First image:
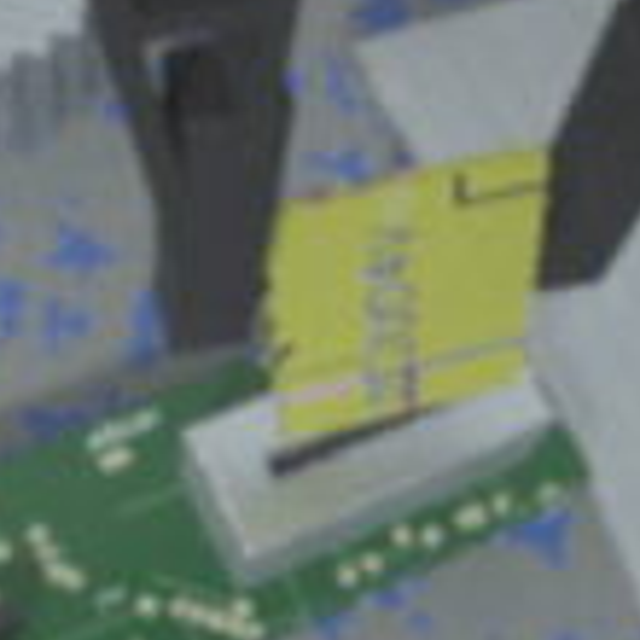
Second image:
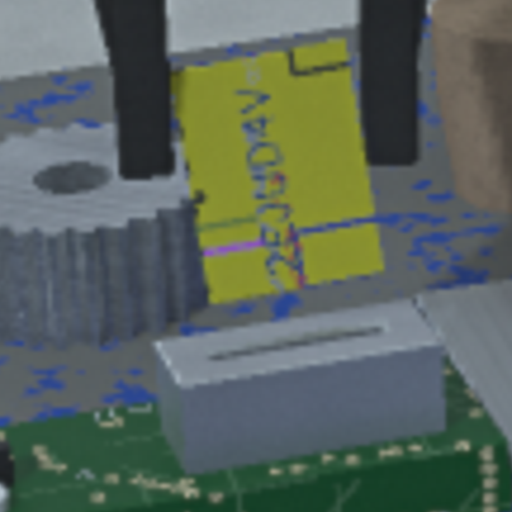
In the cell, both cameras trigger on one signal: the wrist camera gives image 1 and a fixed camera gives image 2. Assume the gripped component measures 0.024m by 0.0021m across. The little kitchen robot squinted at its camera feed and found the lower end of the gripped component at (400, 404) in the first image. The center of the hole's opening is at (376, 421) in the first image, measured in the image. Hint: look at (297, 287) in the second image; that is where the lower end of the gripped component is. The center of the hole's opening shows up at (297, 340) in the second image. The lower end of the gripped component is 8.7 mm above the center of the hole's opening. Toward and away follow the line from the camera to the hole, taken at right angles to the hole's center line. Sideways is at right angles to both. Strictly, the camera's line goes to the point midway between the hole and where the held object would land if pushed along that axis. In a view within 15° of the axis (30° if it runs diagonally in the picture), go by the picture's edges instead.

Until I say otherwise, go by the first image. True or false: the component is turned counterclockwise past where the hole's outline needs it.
False
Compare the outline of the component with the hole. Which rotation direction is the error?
Clockwise
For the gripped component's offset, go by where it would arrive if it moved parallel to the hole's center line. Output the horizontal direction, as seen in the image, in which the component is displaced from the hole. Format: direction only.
right
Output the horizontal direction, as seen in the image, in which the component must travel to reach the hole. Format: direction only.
left
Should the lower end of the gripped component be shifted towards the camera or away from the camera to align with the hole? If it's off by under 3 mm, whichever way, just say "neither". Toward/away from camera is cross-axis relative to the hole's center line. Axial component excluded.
neither
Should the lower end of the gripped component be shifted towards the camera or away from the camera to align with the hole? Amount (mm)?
1 mm away
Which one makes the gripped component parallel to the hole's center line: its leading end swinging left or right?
left
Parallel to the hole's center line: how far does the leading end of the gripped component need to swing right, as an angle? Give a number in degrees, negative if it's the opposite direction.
-13
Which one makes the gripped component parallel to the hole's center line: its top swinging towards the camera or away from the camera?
towards
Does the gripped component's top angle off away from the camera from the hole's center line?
yes
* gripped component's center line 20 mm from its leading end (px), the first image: (401, 275)
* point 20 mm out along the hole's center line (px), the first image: (413, 338)
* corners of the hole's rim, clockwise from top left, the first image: (266, 456), (469, 366), (481, 388), (277, 478)
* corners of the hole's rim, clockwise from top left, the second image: (208, 351), (380, 322), (386, 329), (213, 358)
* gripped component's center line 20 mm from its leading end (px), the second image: (271, 143)
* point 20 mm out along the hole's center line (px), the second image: (289, 205)
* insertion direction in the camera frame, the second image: [0.08, 0.85, 0.52]
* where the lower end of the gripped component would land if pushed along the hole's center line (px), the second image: (300, 346)
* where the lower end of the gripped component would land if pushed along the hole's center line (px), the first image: (384, 437)
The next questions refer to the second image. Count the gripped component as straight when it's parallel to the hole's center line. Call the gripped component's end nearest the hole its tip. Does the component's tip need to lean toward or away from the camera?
It needs to lean away from the camera.
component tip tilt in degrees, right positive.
7
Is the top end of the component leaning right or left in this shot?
Left.
